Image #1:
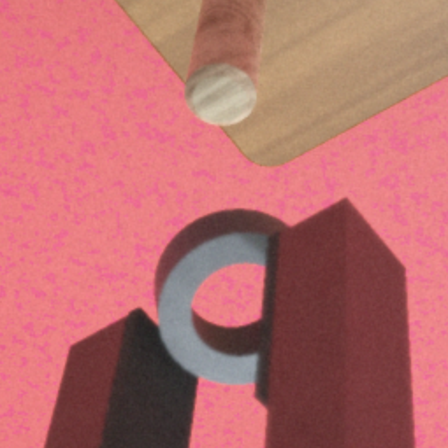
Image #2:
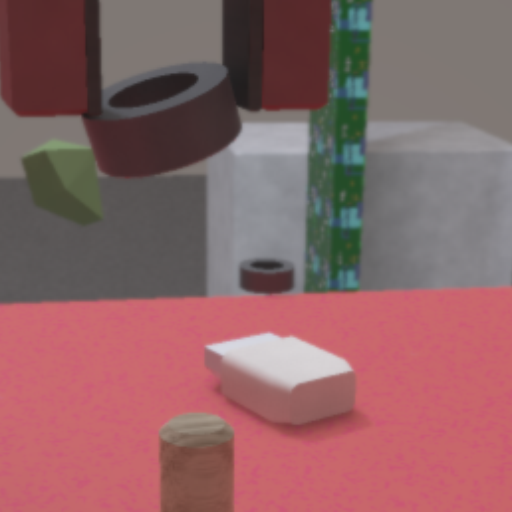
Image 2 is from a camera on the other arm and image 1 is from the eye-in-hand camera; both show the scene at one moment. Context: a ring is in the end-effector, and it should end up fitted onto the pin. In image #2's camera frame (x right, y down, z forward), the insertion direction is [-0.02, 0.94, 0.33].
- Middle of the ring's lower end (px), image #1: (234, 282)
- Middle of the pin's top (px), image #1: (219, 99)
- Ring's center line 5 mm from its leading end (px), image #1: (239, 299)
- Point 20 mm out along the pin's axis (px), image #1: (207, 176)
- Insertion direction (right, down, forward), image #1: [0.06, -0.58, 0.81]
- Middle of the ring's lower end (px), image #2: (170, 146)
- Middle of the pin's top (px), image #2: (196, 423)
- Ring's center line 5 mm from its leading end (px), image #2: (159, 111)
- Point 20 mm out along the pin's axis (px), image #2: (196, 287)
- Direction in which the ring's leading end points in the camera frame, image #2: [0.24, 0.84, 0.48]
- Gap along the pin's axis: 3.84 cm
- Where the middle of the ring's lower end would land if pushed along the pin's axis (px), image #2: (172, 410)
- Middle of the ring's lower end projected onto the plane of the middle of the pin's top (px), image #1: (253, 118)
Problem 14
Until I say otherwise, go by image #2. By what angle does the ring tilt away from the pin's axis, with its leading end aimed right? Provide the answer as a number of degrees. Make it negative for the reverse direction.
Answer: 16
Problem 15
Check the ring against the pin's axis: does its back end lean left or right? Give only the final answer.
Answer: Left
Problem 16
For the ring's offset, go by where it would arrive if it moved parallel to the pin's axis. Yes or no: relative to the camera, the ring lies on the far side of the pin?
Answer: Yes
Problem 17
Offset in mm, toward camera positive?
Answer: -4.7 mm
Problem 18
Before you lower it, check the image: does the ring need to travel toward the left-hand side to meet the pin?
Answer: No
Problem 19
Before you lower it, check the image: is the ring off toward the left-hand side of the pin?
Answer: Yes
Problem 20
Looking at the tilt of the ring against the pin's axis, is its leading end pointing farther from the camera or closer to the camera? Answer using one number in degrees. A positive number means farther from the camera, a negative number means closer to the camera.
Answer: 9
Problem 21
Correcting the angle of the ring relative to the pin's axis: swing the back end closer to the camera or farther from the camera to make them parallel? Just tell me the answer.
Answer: Farther
